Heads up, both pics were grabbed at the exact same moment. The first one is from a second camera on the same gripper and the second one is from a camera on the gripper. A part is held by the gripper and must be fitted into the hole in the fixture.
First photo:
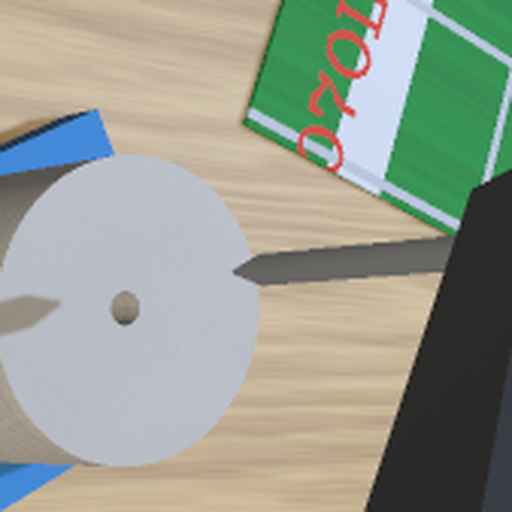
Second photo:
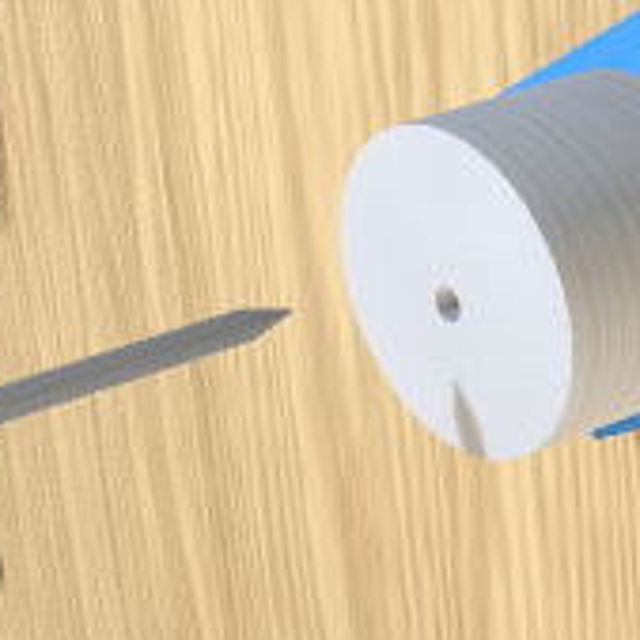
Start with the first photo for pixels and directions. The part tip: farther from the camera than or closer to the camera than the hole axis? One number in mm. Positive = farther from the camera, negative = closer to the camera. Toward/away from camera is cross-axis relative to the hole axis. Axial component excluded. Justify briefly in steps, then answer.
The first photo: tip at (234,272), hole at (125,308)
The second photo: tip at (290,310), hole at (447,304)
Let g be the gap along the axis, d the offset away from the first photo's camera, and s the offset downward in the first photo
s ≈ -2.7 mm
In the first photo it looks 10.4 mm out along the axis: 0.55 g + 0.84 d + 0.01 s = 10.4
In the second photo it looks 12.7 mm out along the axis: 0.83 g - 0.18 d - 0.53 s = 12.7
Solving: g = 14.2 mm, d = 3.1 mm
Answer: 3.1
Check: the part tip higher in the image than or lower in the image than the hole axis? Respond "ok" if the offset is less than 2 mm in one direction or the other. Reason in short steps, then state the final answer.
Tip at (234,272), hole at (125,308)
Gap along the axis ≈ 14.3 mm
Pushed straight in, it lands at (151,279)
Its miss has a component of 27.0 px up in the image
Scale that way ≈ 9.91 px/mm
Offset = 27.0 / 9.91 = 2.7 mm
Answer: higher
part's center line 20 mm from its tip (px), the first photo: (366,260)
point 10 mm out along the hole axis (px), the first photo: (182,304)
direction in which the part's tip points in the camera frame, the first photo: [-0.72, 0.17, 0.68]
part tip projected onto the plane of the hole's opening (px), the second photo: (422,267)
